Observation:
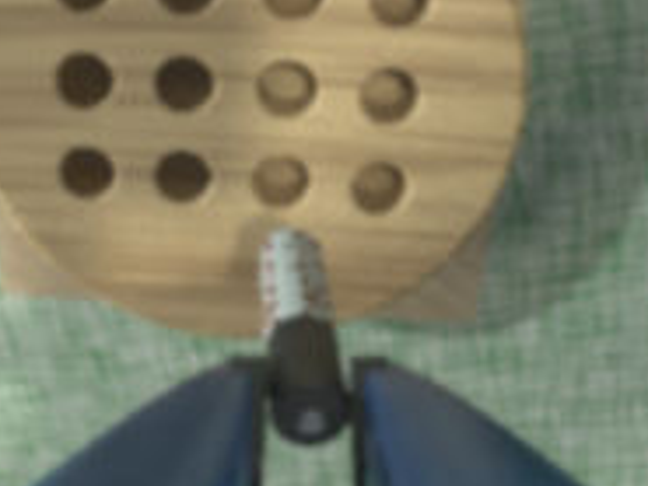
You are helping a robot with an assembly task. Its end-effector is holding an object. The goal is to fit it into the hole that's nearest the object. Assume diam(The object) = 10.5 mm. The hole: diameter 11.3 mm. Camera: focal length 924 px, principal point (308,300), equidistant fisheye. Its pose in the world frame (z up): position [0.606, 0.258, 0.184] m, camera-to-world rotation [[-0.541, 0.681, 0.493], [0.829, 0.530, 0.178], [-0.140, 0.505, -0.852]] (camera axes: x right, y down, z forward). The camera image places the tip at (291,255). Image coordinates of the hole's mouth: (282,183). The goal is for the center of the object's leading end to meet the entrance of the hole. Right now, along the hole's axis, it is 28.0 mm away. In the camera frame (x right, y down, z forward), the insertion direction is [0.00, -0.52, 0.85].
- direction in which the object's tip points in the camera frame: [-0.07, -0.52, 0.85]
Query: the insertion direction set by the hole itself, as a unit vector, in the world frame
[0.07, -0.12, -0.99]
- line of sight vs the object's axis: 28 deg
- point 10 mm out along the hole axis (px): (280,205)
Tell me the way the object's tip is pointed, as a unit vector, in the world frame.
[0.11, -0.18, -0.98]
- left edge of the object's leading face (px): (261,255)
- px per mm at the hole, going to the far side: 4.7
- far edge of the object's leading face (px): (289,281)
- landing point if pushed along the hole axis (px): (293,187)
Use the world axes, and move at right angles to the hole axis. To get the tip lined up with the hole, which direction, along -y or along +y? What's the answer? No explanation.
-y
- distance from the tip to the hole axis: 0.2 cm
